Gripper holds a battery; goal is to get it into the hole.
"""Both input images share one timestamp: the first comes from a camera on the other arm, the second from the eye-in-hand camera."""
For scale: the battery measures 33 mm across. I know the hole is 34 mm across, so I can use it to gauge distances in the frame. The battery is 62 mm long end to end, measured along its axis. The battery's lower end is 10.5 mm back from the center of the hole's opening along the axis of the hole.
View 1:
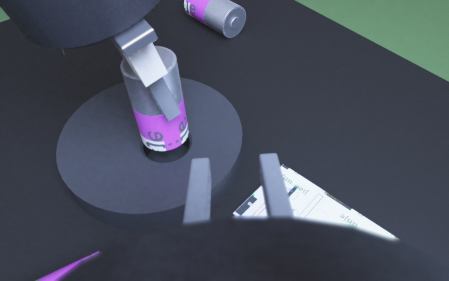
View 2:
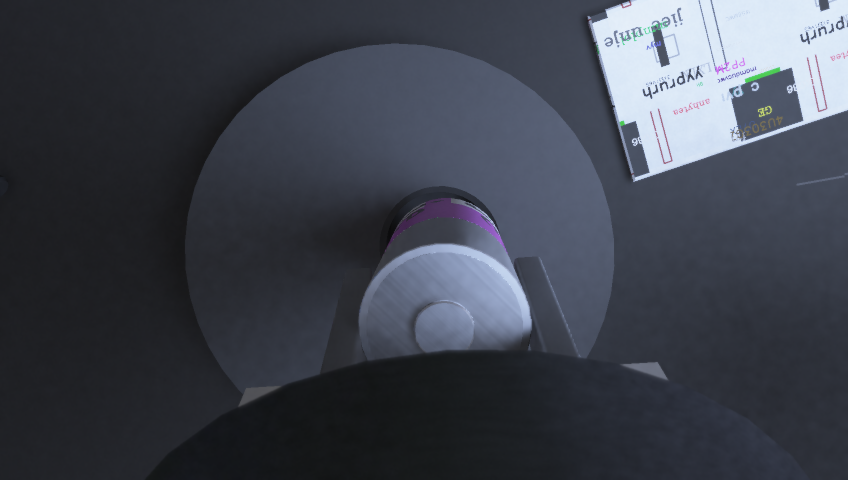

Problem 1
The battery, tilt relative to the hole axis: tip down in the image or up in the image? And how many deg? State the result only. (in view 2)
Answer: 1° up
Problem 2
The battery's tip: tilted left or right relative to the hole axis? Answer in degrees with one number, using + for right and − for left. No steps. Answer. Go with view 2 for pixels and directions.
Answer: 2
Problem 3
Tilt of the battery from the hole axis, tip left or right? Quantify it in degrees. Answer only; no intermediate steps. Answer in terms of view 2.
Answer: 2° right
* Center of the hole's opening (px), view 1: (166,142)
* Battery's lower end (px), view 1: (165,133)
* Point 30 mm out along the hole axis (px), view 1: (160,112)
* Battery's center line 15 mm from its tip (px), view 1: (161,118)
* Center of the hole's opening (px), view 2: (440,246)
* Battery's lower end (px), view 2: (446,253)
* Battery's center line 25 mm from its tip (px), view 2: (445,276)
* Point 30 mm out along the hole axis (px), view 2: (441,270)
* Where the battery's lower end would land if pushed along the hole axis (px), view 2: (445,246)
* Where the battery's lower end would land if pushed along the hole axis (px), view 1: (167,143)
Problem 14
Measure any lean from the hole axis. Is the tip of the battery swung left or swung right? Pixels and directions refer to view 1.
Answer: It's swung right.
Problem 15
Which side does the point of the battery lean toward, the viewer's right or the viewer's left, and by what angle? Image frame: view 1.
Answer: The viewer's right, 2°
